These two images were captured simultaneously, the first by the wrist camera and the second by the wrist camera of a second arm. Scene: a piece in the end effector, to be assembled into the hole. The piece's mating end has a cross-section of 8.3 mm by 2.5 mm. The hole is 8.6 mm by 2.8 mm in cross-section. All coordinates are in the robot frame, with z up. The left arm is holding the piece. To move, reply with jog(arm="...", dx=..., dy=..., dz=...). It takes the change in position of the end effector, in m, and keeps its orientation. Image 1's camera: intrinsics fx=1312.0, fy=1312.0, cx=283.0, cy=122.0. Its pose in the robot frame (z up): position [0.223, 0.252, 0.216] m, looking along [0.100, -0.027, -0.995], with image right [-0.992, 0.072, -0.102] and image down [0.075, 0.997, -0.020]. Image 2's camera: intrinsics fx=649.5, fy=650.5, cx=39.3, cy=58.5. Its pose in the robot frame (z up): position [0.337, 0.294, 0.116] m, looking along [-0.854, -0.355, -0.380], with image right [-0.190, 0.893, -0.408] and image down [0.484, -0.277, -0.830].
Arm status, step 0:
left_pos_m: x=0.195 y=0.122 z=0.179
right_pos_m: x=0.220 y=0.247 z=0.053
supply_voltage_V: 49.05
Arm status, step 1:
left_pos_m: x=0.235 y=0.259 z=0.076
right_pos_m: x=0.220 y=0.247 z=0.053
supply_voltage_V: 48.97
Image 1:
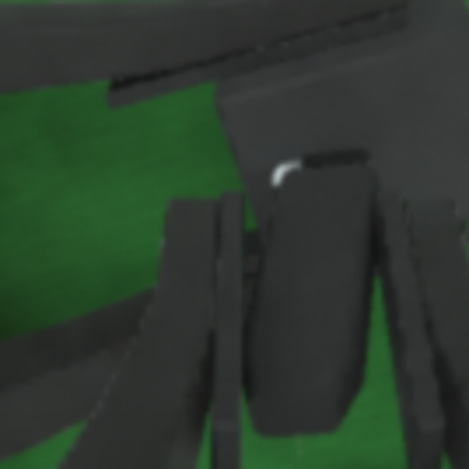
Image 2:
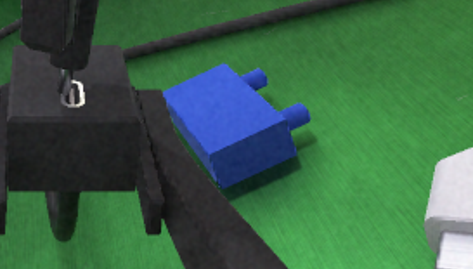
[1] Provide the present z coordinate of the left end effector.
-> 0.076
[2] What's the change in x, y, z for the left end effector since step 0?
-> x=0.040 y=0.137 z=-0.103
